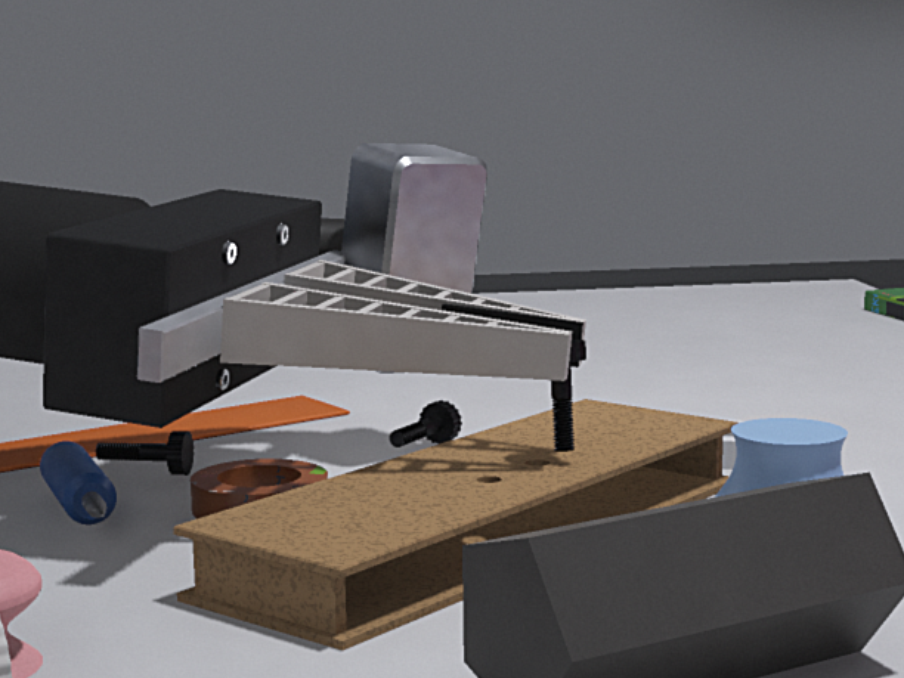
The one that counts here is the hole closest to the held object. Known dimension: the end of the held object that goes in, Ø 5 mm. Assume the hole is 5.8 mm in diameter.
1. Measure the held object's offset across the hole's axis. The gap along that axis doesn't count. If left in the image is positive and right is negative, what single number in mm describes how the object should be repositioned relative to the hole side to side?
+6.2 mm
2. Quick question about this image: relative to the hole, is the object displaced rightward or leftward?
It's displaced rightward.
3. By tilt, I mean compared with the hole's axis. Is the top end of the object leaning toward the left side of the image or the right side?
Left side
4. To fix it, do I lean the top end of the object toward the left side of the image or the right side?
Right side
